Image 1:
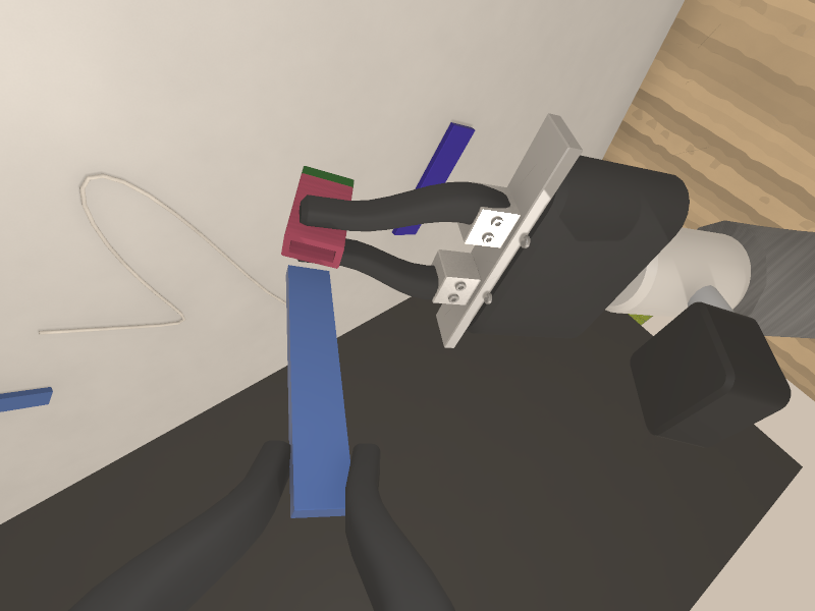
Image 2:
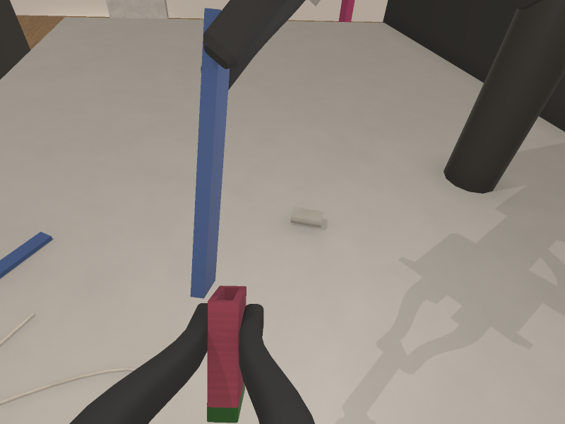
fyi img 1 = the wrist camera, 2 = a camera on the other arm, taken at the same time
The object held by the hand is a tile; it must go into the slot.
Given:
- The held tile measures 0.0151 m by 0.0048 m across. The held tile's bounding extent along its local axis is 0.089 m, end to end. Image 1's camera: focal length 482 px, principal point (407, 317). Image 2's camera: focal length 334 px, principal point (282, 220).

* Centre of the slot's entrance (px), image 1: (312, 251)
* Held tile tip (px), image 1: (307, 272)
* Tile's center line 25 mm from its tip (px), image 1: (310, 322)
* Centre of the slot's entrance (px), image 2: (228, 293)
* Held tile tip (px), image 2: (203, 288)
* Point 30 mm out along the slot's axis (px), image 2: (229, 211)
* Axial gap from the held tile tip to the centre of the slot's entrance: 1.6 mm
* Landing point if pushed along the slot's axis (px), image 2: (203, 292)
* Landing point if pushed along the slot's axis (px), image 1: (308, 269)
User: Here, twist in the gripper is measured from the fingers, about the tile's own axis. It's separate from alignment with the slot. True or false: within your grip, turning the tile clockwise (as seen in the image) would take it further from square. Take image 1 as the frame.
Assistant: True
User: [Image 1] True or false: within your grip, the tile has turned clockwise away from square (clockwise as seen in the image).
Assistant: True
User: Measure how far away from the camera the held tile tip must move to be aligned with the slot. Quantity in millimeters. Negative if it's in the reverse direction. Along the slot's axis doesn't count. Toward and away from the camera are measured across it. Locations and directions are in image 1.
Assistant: -9.2
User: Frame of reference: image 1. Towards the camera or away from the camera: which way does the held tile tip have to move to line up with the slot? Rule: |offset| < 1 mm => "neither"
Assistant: Towards
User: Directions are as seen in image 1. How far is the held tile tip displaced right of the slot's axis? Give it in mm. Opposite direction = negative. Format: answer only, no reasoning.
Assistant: -0.1
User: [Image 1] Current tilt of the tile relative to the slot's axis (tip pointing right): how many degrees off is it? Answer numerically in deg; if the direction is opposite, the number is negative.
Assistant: -10
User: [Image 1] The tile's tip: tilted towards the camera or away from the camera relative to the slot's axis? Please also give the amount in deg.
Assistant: 5° away
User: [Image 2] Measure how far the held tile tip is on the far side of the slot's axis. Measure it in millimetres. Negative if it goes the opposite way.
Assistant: 1.8
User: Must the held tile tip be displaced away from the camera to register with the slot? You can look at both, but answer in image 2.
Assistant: No
